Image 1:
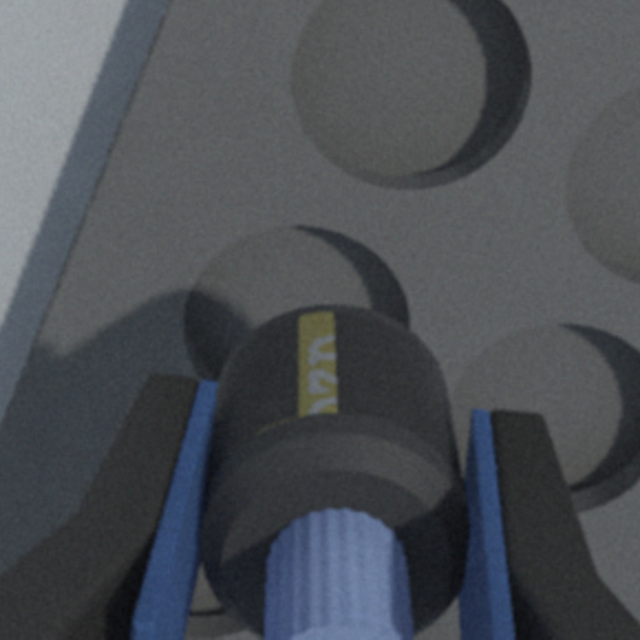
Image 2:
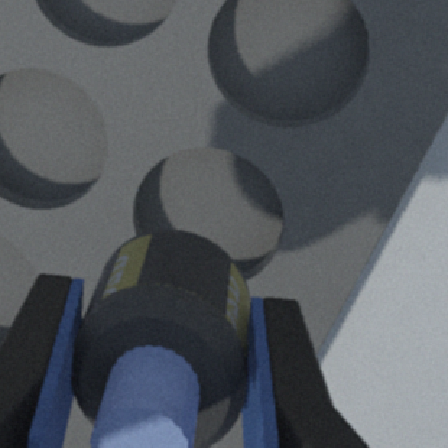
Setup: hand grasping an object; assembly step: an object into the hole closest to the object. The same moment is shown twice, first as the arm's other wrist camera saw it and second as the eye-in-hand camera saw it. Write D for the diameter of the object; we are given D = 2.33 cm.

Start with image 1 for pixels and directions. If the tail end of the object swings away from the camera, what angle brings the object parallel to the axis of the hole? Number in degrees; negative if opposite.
-1.4
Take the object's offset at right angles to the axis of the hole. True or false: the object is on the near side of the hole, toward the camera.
True
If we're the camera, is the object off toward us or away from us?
toward us
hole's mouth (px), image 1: [297, 328]
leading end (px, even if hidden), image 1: [331, 393]
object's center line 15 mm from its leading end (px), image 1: [334, 497]
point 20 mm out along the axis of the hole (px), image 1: [296, 437]
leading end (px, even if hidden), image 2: [174, 293]
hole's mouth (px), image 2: [207, 219]
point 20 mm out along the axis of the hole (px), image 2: [196, 278]
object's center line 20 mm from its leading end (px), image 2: [157, 371]
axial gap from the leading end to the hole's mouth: 18 mm
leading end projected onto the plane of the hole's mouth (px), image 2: [187, 238]
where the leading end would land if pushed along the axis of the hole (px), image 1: [327, 298]
